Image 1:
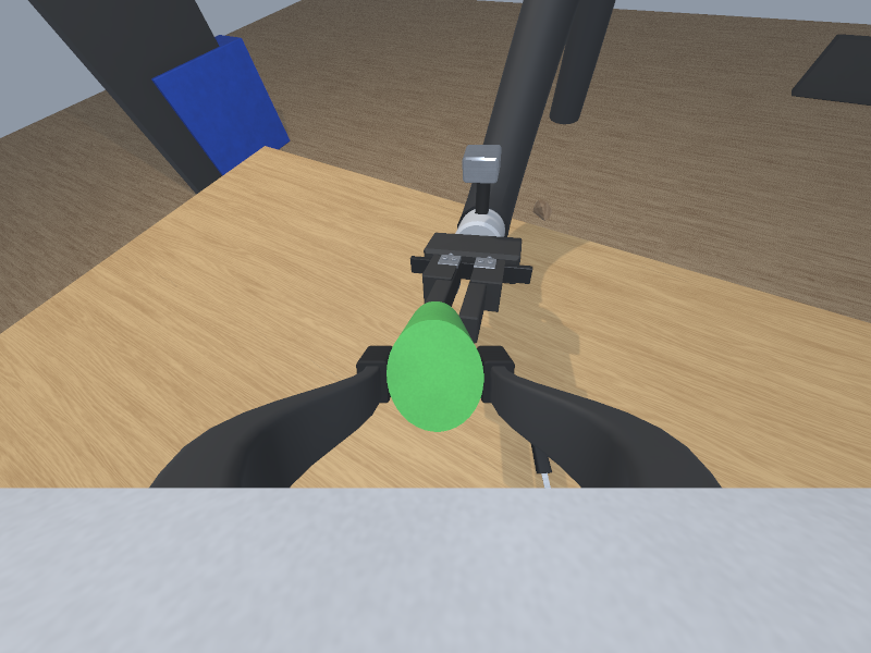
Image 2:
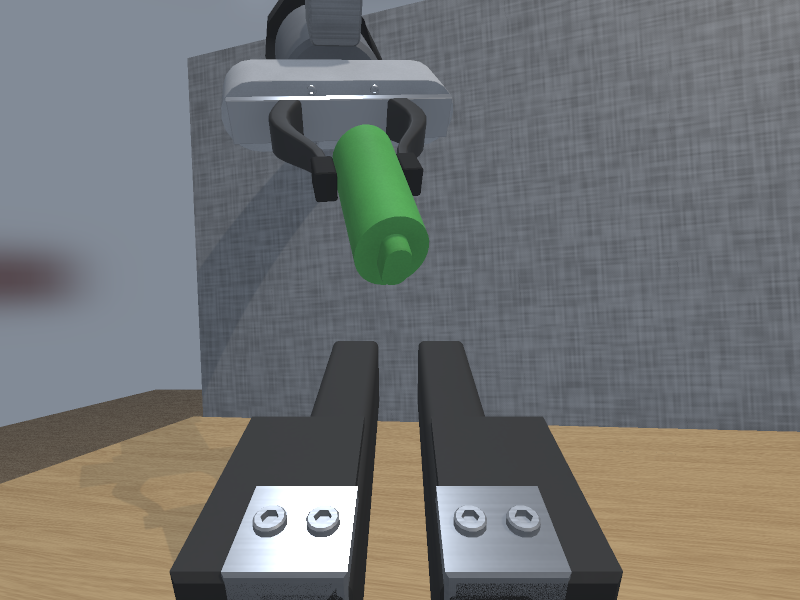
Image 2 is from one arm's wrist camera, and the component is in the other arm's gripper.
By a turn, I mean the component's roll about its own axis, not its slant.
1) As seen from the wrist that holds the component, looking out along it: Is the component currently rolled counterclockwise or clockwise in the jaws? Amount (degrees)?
5.5° counterclockwise
